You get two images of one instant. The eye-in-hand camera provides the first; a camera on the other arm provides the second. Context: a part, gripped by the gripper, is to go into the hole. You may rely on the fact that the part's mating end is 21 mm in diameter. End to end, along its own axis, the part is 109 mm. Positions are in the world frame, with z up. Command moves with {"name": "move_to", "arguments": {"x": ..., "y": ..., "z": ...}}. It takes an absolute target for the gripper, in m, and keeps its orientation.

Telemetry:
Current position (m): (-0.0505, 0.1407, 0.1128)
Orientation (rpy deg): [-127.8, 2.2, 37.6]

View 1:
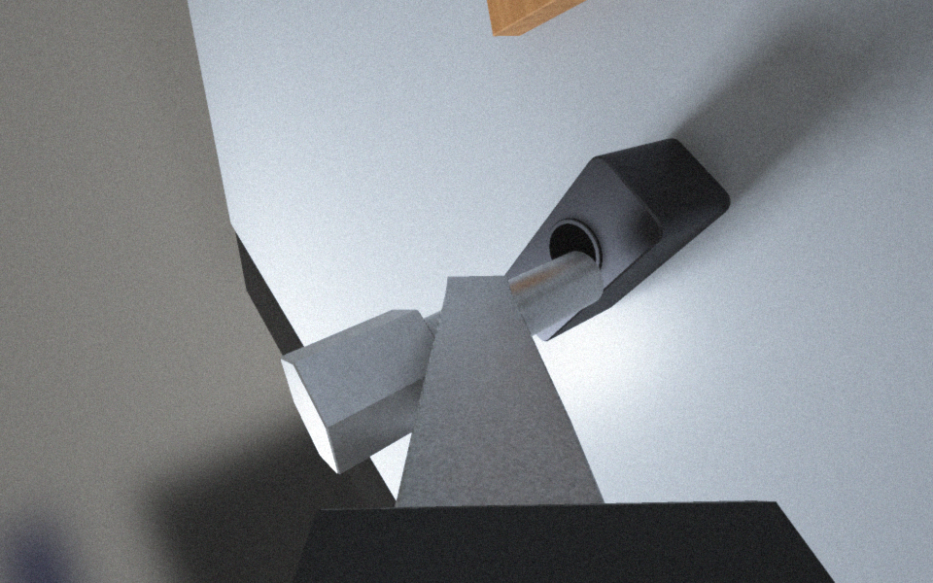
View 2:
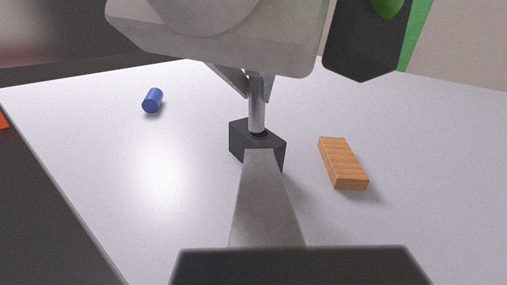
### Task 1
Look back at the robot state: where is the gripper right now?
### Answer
(-0.0505, 0.1407, 0.1128)
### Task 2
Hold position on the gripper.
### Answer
{"name": "move_to", "arguments": {"x": -0.0505, "y": 0.1407, "z": 0.1128}}
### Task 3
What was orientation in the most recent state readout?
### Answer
[-127.8, 2.2, 37.6]
